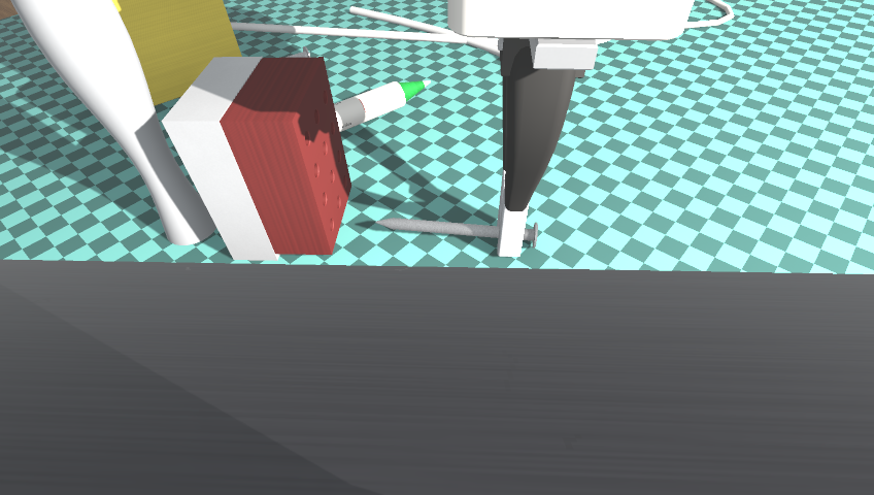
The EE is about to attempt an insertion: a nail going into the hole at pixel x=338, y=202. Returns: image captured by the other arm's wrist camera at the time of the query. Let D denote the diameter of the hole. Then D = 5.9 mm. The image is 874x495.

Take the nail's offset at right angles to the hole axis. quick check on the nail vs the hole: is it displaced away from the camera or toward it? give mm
toward the camera, 3.1 mm
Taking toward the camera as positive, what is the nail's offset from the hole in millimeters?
3.1 mm
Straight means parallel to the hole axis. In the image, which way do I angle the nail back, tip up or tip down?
Tip down
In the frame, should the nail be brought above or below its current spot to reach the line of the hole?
Above
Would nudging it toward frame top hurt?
No
